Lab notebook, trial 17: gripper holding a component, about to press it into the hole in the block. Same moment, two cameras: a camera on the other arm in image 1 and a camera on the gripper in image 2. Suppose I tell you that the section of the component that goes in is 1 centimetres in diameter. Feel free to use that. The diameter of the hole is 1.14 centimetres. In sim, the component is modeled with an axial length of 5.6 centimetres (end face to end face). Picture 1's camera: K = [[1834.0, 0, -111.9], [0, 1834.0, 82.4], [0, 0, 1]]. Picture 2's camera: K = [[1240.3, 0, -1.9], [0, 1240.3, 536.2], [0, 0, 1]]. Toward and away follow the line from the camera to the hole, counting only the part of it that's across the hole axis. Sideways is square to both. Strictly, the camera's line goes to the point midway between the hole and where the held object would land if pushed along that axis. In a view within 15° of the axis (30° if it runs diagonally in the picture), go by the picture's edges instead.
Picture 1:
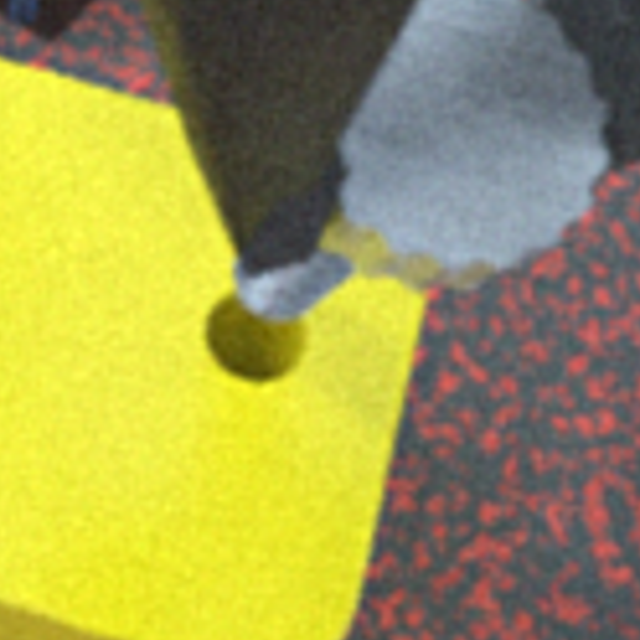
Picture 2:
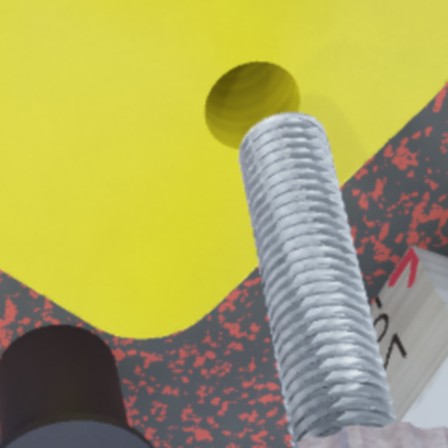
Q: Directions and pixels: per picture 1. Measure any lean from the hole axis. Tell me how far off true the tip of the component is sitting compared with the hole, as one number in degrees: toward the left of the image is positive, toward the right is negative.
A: 8.6°
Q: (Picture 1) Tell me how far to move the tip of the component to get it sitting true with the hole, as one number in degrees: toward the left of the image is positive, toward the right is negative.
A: -8.6°
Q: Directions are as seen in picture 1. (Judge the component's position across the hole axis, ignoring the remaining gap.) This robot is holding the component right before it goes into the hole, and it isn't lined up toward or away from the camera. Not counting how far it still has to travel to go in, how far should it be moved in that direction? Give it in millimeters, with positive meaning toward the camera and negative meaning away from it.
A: +2 mm
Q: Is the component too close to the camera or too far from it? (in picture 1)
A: Too far
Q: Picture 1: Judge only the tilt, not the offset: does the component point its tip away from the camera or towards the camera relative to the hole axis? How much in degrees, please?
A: 7.6° away
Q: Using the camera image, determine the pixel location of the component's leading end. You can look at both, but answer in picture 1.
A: [277, 274]
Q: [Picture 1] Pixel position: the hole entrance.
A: [255, 334]
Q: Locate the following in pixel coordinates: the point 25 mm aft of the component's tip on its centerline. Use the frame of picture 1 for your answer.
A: [342, 216]
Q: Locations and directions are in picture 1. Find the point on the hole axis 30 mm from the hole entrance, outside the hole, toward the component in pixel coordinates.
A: [297, 221]
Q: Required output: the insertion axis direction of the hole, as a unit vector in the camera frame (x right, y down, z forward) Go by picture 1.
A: [0.04, 0.48, 0.87]
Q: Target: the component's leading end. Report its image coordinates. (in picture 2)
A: [282, 145]
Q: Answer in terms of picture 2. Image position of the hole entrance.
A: [252, 106]
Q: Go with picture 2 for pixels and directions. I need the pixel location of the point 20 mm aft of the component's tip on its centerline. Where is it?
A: [310, 279]
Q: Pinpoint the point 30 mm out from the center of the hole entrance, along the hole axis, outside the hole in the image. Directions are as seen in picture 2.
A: [292, 252]
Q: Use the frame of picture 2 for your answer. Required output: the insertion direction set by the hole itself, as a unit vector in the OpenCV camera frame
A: [0.00, -0.73, 0.68]
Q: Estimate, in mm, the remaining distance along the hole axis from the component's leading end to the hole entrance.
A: 12 mm
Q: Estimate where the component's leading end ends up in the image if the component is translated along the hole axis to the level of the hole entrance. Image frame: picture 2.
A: [266, 92]
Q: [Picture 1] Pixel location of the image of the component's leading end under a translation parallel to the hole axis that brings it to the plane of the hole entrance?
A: [261, 317]
